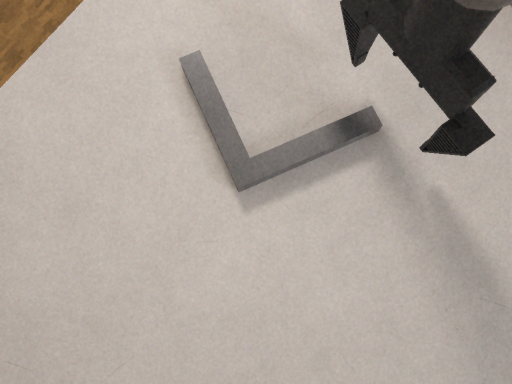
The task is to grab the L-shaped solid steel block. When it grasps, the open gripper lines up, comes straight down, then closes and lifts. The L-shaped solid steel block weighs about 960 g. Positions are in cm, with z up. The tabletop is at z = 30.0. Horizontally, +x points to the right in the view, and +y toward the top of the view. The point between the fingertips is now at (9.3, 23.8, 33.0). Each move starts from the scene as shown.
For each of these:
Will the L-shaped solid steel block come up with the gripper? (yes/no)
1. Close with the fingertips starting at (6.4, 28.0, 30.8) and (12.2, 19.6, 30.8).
no
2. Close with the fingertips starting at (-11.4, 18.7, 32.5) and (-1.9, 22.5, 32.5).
no
